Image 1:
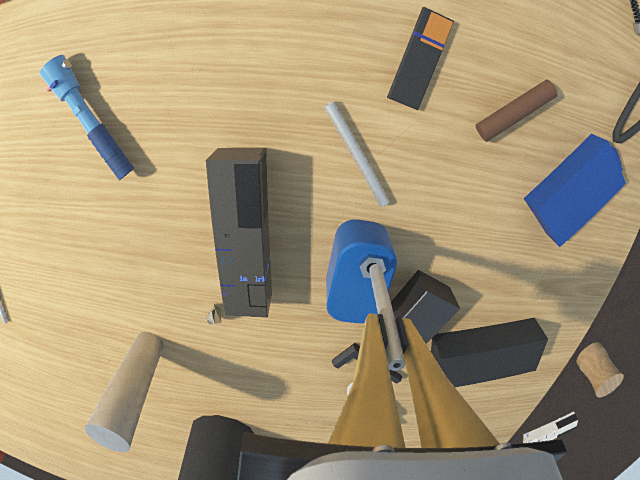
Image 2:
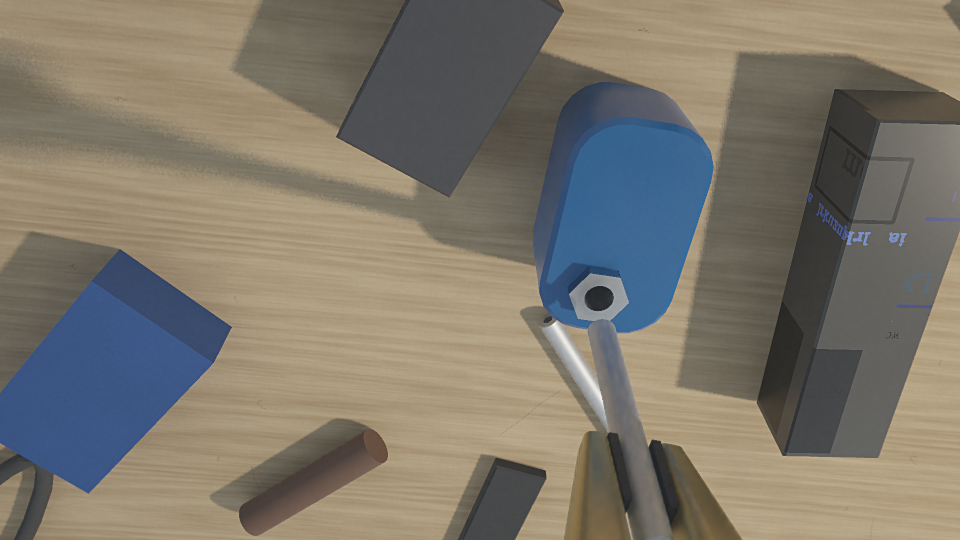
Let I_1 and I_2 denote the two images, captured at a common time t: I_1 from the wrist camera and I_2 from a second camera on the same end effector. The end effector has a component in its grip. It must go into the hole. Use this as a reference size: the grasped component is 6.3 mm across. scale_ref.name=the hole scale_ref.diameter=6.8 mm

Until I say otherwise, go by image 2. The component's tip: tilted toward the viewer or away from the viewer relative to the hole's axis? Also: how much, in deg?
0 degrees
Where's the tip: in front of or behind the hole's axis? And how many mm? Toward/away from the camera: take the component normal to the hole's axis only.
behind, 4 mm
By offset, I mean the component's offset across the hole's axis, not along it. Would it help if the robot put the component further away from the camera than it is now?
No
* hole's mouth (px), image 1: (372, 268)
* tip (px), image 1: (375, 269)
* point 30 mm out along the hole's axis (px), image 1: (381, 305)
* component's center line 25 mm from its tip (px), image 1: (382, 300)
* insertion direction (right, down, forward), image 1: [0.00, -0.48, 0.88]
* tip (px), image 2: (601, 330)
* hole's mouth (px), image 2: (599, 298)
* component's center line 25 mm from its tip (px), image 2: (618, 400)
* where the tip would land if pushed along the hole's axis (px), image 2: (597, 313)
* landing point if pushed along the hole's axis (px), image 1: (373, 261)
